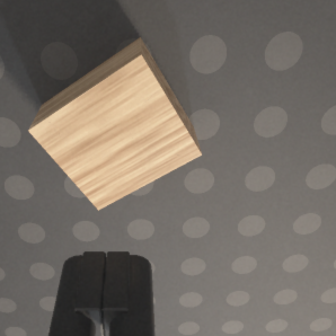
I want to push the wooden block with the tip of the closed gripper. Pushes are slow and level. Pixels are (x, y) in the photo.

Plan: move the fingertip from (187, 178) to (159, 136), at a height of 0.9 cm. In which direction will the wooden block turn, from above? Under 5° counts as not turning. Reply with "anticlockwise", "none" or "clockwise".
anticlockwise

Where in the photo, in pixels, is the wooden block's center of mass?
(118, 128)
